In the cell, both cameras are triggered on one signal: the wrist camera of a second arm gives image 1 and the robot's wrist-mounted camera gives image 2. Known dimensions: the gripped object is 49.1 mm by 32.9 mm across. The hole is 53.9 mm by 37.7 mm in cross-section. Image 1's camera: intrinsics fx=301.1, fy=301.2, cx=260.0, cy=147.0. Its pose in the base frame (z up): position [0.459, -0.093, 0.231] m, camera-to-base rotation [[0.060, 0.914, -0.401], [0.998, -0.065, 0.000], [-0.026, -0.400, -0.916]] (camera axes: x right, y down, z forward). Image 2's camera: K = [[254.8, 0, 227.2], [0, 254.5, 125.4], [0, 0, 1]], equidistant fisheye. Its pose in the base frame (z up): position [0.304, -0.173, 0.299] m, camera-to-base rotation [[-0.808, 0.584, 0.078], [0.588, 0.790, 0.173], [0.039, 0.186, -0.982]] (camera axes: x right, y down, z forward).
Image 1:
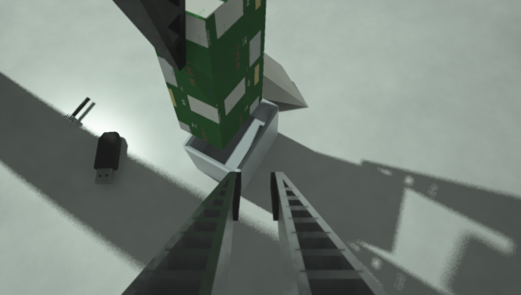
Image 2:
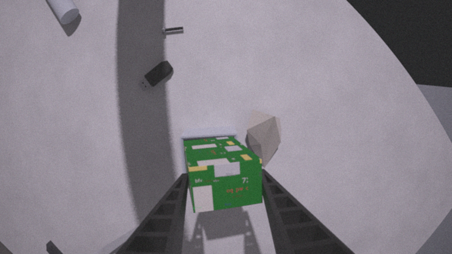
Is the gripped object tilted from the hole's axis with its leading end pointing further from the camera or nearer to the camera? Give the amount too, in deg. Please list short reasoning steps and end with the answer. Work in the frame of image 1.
Leading end at (223, 113)
50 mm back along its center line: (215, 53)
If it were straight, that would be at (209, 65)
The difference has a component of 11.3 px further from the camera
At about 1.5 px/mm, that's 11.3 / 1.5 = 7.5 mm
Its tail end leans asin(7.5 / 50) = 9° that way, so its leading end points nearer to the camera
Final answer: Nearer, 9°
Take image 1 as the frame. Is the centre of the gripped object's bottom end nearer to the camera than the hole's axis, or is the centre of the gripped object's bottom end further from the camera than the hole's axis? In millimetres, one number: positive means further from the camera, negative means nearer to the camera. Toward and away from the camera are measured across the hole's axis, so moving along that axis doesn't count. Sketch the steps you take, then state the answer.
Image 1: leading end at (223, 113), hole at (232, 126)
Image 2: leading end at (209, 154), hole at (209, 155)
Let g be the gap along the axis, d the offset away from image 1's camera, and s the offset to the right in image 1
s ≈ -3.9 mm
In image 1 it looks 9.5 mm out along the axis: 0.48 g + 0.88 d + 0.02 s = 9.5
In image 2 it looks -1.1 mm out along the axis: 0.3 g - 0.77 d + 0.56 s = -1.1
Solving: g = 13.1 mm, d = 3.7 mm
Final answer: 3.7
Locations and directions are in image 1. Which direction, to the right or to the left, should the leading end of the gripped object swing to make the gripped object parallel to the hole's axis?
Right
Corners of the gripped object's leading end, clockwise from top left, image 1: (222, 82), (262, 99), (223, 150), (180, 128)
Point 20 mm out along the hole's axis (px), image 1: (228, 111)
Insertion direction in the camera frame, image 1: [0.03, 0.40, 0.92]
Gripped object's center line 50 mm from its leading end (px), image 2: (217, 169)
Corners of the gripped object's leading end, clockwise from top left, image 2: (183, 140), (231, 136), (233, 167), (186, 172)
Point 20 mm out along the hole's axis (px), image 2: (209, 161)
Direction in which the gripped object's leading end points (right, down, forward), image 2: [-0.21, -0.13, 0.97]
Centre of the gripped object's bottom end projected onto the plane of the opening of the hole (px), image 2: (209, 150)
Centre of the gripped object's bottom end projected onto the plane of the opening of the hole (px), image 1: (225, 123)
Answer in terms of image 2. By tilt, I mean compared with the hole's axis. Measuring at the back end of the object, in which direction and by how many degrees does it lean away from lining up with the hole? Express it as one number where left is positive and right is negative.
-9°
